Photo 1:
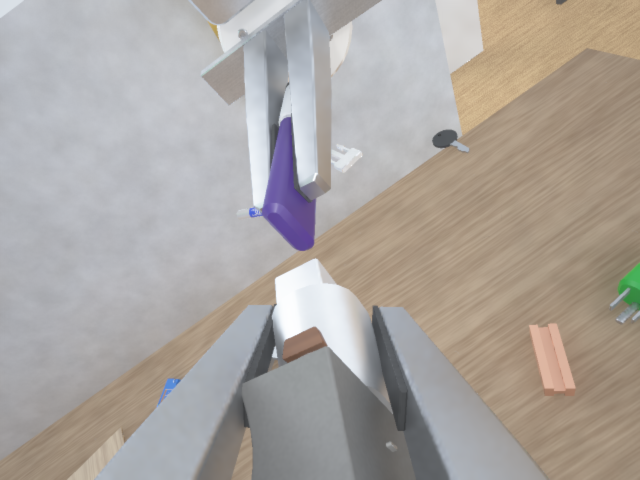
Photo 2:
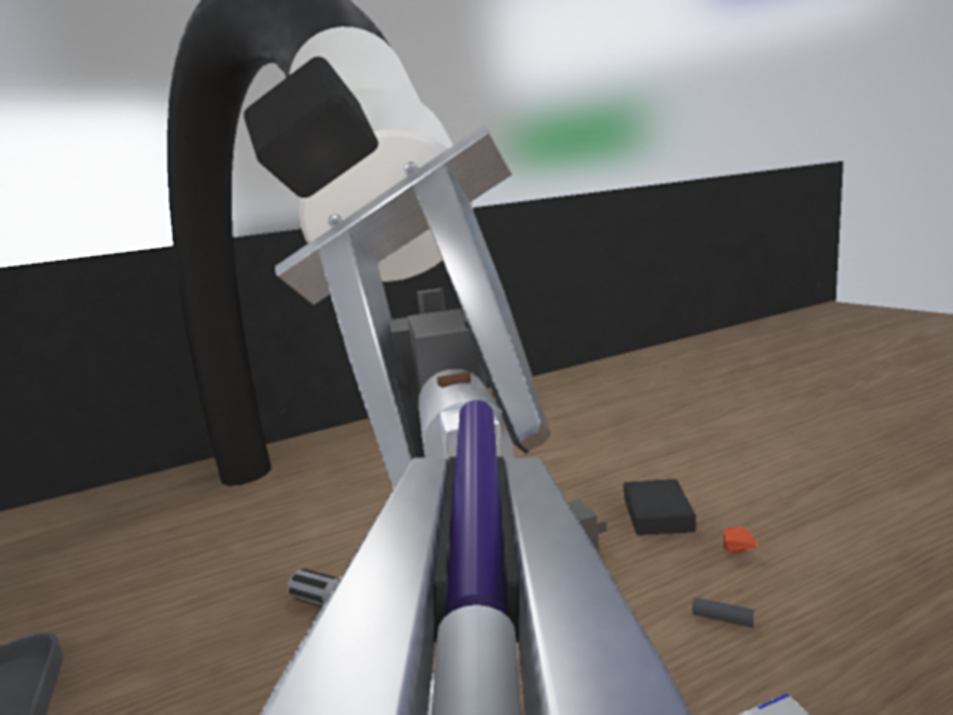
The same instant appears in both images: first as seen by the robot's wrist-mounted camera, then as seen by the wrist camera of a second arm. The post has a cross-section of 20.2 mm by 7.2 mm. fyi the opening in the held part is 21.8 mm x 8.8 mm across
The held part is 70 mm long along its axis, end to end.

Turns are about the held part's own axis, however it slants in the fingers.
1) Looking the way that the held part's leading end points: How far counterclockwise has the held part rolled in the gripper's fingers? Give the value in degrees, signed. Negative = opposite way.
28
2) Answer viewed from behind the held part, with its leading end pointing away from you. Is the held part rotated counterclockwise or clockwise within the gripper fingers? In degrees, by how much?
28 degrees counterclockwise
